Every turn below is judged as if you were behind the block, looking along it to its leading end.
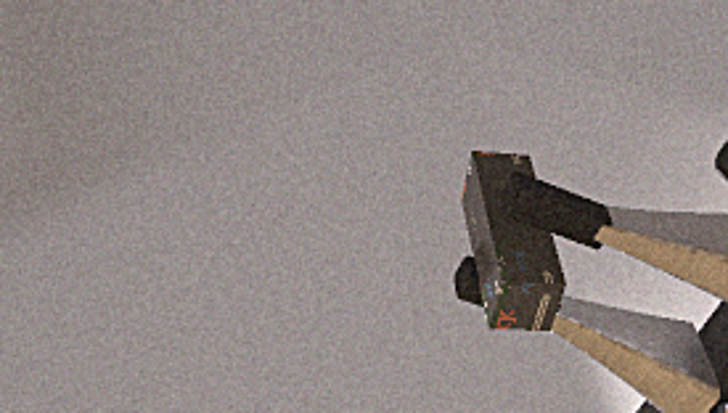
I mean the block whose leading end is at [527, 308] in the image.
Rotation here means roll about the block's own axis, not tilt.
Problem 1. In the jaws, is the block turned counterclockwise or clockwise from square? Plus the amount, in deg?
16.6 degrees clockwise
